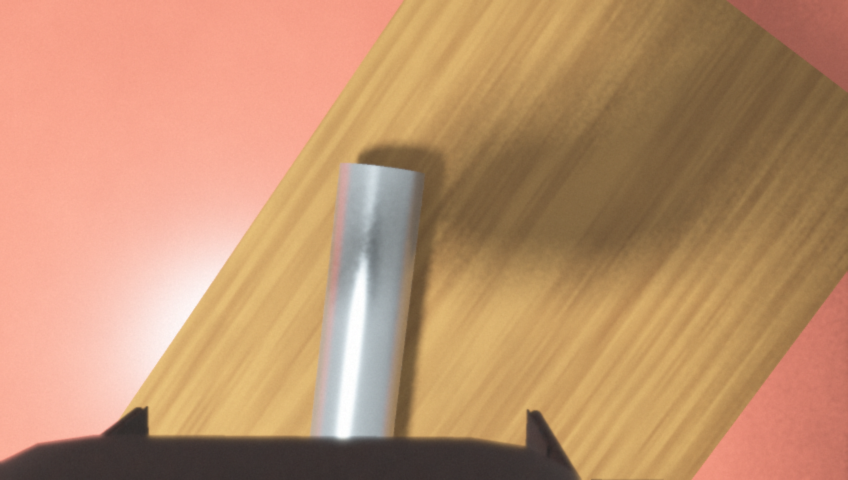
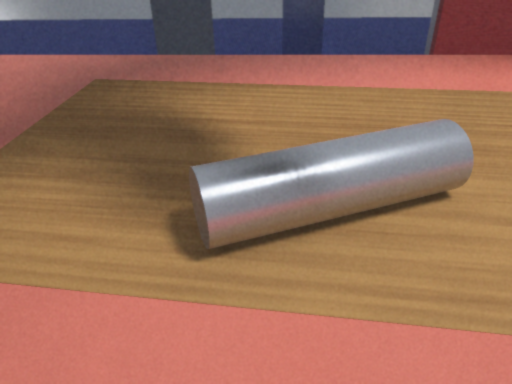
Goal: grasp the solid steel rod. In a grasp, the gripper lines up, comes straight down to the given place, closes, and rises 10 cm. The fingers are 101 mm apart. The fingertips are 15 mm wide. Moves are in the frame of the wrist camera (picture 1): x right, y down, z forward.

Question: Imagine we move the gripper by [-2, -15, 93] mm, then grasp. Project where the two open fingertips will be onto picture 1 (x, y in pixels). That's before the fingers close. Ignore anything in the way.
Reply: [249, 325] and [481, 327]

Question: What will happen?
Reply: It slips out of the fingers as they lift.

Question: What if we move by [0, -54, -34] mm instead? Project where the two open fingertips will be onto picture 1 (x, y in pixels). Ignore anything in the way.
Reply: [66, 230] and [555, 238]

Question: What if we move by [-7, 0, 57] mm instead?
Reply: [207, 379] and [479, 382]

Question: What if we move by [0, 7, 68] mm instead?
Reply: [235, 390] and [494, 392]

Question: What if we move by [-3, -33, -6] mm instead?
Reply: [126, 312] and [519, 317]

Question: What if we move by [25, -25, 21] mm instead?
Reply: [264, 327] and [593, 331]

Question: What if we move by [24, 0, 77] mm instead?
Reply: [302, 367] and [550, 370]

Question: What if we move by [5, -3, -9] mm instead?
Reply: [149, 434] and [551, 437]
